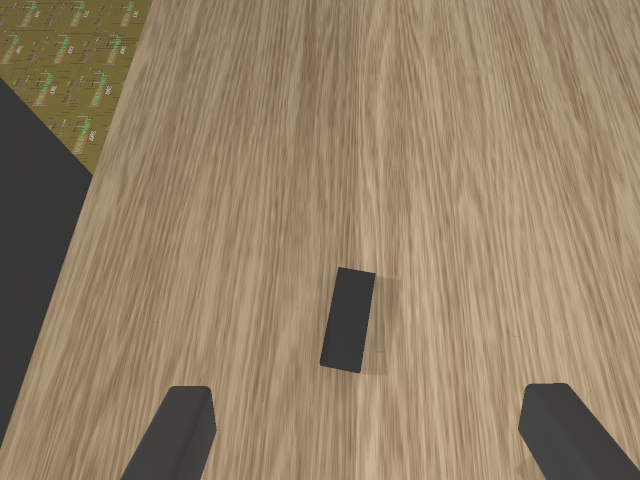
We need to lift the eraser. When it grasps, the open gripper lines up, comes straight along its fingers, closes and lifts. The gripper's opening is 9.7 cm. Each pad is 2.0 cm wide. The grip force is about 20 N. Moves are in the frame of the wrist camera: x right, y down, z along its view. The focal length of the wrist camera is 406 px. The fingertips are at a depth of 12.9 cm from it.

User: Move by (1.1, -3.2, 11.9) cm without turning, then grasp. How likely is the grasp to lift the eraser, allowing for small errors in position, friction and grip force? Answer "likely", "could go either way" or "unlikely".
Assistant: could go either way

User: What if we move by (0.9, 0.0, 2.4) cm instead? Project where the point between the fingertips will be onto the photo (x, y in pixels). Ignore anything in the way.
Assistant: (382, 381)

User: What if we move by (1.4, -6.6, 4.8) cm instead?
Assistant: (385, 211)

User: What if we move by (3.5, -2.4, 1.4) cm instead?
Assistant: (459, 322)

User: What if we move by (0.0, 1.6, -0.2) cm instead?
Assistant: (366, 461)

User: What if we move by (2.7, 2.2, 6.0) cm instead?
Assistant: (408, 402)

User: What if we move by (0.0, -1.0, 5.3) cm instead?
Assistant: (352, 336)

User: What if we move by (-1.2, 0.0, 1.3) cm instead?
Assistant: (327, 392)
